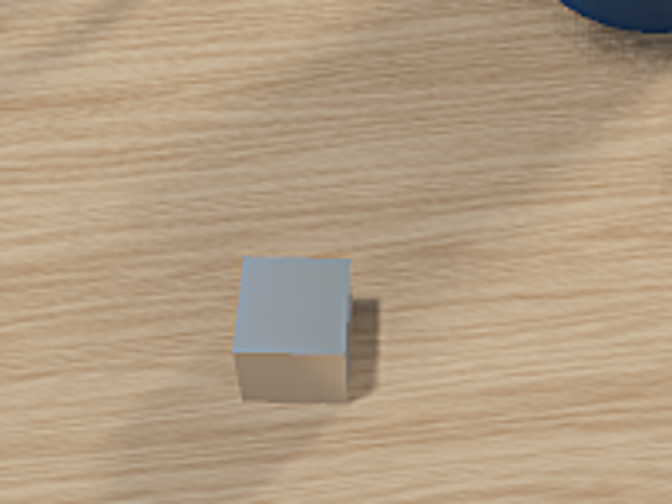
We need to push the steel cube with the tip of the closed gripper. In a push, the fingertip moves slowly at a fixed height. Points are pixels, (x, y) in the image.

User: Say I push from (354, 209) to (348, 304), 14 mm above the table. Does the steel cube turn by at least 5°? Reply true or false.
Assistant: true
